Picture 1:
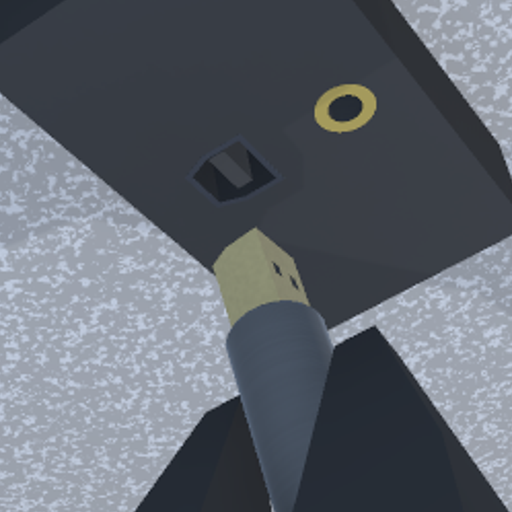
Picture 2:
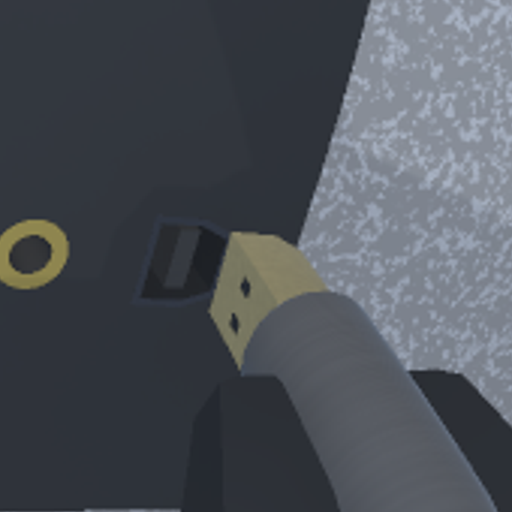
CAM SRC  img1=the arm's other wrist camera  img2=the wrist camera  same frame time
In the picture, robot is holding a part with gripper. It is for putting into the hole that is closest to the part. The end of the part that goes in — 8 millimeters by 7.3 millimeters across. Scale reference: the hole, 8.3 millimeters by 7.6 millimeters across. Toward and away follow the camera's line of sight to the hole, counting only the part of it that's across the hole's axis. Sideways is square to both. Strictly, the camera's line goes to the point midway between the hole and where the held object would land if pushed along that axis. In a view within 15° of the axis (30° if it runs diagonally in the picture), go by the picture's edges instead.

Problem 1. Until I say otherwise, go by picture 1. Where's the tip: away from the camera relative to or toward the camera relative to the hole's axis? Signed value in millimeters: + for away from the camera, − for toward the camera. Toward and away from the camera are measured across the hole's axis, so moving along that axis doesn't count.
+5
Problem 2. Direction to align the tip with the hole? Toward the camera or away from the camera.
Toward
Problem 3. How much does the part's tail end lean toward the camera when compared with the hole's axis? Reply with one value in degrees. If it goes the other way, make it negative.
+1
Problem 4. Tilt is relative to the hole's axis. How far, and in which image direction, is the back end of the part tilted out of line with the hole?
6° to the right
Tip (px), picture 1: (249, 258)
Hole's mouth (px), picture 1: (231, 174)
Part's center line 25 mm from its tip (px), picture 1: (303, 422)
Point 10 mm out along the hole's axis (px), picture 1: (243, 235)
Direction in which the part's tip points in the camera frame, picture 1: [-0.24, -0.75, 0.61]
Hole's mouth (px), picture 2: (185, 263)
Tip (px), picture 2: (256, 274)
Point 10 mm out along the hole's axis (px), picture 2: (224, 322)
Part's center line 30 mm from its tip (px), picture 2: (391, 502)
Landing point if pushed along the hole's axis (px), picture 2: (216, 222)
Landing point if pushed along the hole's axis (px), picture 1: (239, 203)
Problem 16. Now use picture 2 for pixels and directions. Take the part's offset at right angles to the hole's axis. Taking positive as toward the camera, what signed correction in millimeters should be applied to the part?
-2 mm
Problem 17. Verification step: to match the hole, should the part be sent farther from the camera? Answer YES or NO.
YES
